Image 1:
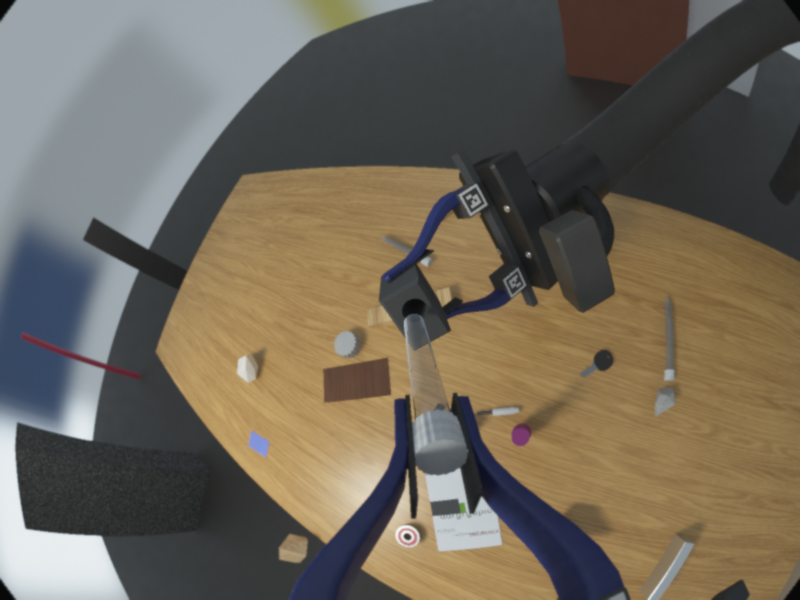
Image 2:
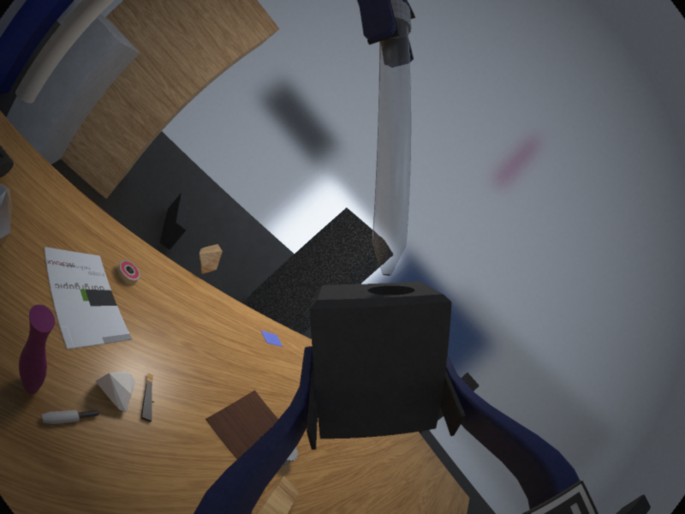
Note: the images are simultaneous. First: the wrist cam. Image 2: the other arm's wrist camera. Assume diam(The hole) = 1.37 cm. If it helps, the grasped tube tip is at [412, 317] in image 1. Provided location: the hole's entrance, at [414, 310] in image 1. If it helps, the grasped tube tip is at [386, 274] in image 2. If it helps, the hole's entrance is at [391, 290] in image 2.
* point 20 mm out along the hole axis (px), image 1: [418, 328]
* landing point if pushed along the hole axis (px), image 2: [386, 288]
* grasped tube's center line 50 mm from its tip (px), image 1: [422, 364]
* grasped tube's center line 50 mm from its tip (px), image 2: [394, 110]
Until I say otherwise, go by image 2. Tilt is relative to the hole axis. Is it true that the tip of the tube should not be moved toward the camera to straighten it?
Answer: No
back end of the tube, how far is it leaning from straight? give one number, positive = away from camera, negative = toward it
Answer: -2°
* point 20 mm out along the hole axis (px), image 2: [390, 219]
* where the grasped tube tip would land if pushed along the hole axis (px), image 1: [412, 313]
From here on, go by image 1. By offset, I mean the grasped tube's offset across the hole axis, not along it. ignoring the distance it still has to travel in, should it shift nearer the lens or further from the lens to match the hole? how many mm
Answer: nearer the lens, 1.6 mm
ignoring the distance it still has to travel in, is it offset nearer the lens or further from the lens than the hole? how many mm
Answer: further from the lens, 1.6 mm
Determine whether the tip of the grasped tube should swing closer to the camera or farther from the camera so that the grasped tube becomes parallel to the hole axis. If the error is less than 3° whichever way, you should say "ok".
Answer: closer
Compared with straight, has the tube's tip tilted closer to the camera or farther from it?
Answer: Farther from the camera.
